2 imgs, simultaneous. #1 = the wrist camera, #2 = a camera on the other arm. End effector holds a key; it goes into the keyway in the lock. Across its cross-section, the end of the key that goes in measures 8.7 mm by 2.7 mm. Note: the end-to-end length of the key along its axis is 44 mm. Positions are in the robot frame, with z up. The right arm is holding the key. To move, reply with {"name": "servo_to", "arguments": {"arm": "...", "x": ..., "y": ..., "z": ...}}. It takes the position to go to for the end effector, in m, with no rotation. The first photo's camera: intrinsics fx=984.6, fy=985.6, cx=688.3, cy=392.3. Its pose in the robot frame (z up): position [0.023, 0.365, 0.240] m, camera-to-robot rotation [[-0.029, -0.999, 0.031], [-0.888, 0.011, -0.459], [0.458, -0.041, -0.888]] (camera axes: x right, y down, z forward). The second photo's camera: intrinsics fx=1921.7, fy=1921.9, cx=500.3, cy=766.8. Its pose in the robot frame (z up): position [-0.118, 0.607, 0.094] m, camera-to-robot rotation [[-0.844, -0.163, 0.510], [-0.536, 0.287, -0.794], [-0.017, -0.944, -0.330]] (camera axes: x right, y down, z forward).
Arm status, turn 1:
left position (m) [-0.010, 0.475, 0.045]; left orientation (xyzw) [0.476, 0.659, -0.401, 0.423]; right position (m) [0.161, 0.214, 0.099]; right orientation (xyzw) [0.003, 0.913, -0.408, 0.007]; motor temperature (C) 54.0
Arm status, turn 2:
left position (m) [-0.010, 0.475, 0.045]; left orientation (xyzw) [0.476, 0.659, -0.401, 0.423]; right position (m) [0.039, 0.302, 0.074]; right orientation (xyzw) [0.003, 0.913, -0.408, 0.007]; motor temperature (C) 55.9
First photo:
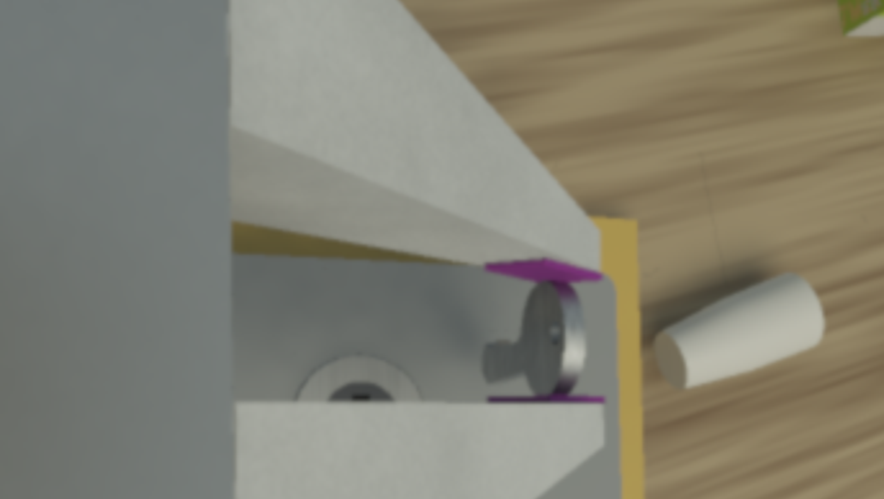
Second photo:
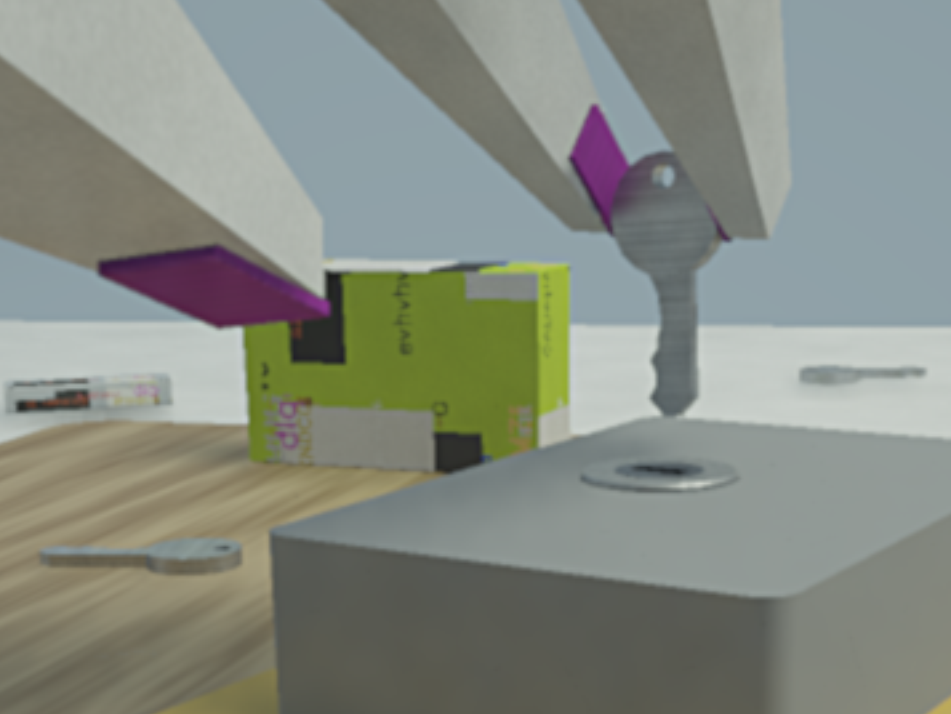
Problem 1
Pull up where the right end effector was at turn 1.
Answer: [0.161, 0.214, 0.099]
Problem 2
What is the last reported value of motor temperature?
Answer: 55.9 C
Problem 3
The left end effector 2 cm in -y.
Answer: {"name": "servo_to", "arguments": {"arm": "left", "x": -0.010, "y": 0.455, "z": 0.045}}
